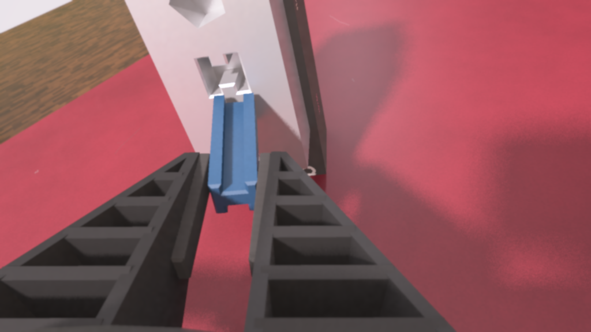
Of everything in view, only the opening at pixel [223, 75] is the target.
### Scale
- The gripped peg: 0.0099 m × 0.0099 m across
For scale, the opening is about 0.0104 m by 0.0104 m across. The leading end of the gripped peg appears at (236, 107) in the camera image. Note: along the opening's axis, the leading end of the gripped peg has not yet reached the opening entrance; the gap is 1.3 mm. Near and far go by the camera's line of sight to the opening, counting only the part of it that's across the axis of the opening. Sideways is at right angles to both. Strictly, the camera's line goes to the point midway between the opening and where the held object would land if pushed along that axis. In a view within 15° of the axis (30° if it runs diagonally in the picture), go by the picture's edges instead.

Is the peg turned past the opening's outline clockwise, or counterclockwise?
clockwise

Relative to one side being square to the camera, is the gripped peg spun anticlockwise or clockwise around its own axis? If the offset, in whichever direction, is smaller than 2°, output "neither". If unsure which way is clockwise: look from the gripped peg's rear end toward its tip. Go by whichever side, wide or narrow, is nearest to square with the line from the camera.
anticlockwise

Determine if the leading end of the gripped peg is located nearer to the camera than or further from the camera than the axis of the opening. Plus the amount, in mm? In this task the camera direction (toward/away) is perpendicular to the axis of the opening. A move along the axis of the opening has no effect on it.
further, 7 mm

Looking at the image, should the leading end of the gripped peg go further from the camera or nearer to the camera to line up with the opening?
nearer

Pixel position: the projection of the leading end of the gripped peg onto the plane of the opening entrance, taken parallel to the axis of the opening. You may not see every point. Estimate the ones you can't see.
(237, 105)

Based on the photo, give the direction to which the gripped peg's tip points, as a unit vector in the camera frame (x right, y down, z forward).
[-0.10, -0.75, 0.66]

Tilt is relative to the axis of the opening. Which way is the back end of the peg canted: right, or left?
It's canted right.

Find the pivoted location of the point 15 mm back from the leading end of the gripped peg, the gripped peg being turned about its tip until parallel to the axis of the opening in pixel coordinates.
(225, 144)

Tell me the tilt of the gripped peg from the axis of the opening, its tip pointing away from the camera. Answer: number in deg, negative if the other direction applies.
-2.5

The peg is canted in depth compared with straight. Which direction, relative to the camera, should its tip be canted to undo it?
Away from the camera

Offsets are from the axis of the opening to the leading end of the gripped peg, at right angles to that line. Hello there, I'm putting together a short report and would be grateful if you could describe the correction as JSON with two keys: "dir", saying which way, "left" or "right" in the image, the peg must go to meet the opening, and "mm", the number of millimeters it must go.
{"dir": "left", "mm": 6}

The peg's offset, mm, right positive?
6 mm

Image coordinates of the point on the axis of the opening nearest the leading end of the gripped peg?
(222, 78)
